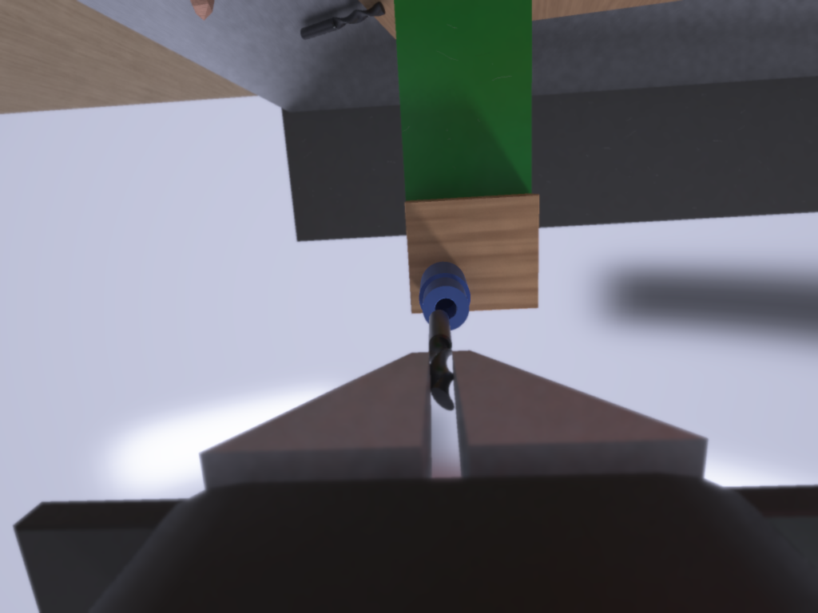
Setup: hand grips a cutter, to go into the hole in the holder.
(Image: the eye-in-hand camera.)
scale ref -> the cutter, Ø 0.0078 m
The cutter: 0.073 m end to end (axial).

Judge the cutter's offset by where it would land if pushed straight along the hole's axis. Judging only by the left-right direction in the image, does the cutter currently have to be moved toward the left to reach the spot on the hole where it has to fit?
No
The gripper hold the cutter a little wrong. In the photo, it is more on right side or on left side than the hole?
Left side
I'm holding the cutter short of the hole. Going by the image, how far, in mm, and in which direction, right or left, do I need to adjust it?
3.1 mm, right
